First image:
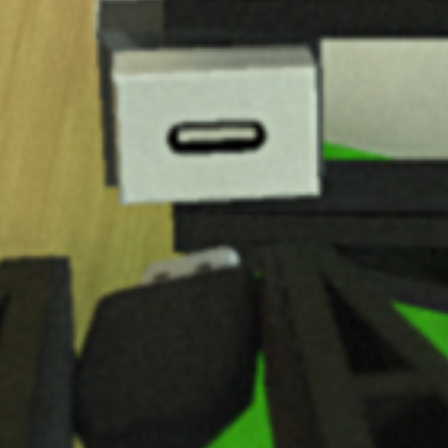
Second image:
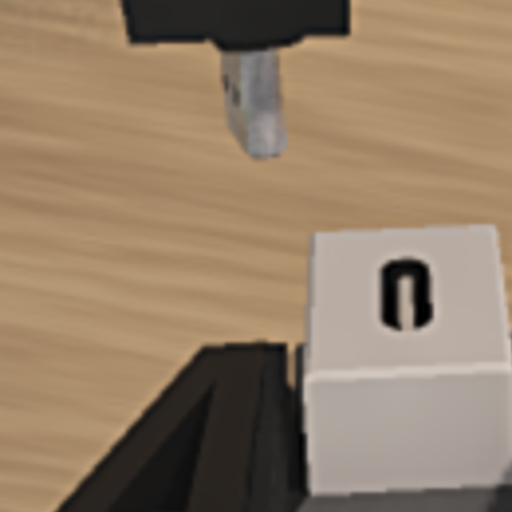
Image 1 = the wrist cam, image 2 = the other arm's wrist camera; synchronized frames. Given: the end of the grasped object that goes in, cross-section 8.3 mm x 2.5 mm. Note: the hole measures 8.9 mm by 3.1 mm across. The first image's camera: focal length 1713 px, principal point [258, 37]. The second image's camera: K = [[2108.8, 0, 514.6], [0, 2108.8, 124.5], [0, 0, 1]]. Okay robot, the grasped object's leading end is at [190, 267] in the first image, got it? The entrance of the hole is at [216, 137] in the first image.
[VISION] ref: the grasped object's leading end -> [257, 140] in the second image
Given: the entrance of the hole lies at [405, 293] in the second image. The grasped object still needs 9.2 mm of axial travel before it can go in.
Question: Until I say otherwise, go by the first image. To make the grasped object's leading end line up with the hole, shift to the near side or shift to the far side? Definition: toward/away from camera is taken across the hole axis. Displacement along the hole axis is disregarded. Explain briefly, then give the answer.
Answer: The first image: tip at [190, 267], hole at [216, 137]
The second image: tip at [257, 140], hole at [405, 293]
Let g be the gap along the axis, d the offset away from the first image's camera, and s the offset to the right in the first image
s ≈ -3.4 mm
In the first image it looks 10.5 mm out along the axis: 0.32 g + 0.95 d + 0.03 s = 10.5
In the second image it looks 9.4 mm out along the axis: 0.87 g - 0.03 d - 0.48 s = 9.4
Solving: g = 9.2 mm, d = 8.1 mm
So: Near side

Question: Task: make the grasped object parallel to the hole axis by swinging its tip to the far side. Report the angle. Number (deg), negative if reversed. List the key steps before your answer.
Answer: Tip at [190, 267]
20 mm back along its center line: [162, 384]
If it were straight, that would be at [199, 374]
The difference has a component of 7.4 px to the far side
At about 12.58 px/mm, that's 7.4 / 12.58 = 0.6 mm
Its back end leans asin(0.6 / 20) = 2° that way, so its tip points to the near side
So: 2

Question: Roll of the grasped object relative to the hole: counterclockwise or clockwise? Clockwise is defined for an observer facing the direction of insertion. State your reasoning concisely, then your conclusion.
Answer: Across its tip, its midline runs from [144, 278] to [237, 257]
Matched to the hole, that would run from [142, 267] to [239, 268]
So it's rolled about 14° counterclockwise
So: Counterclockwise

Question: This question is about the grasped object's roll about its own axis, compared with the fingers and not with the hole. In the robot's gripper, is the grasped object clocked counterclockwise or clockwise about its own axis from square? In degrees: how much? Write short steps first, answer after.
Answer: Across its tip, its midline runs from [144, 278] to [237, 257]
Square in the fingers, that would run from [142, 267] to [239, 268]
So it's rolled about 14° counterclockwise
So: Counterclockwise, 14 degrees
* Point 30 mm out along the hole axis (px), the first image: [236, 269]
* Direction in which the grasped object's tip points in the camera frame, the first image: [0.07, -0.30, 0.95]
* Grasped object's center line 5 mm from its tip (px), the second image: [248, 58]
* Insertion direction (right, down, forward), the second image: [0.02, 0.91, 0.42]
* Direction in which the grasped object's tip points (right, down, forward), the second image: [0.06, 0.95, 0.29]
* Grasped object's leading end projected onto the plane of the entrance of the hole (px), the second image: [267, 276]
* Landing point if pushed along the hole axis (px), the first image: [187, 227]
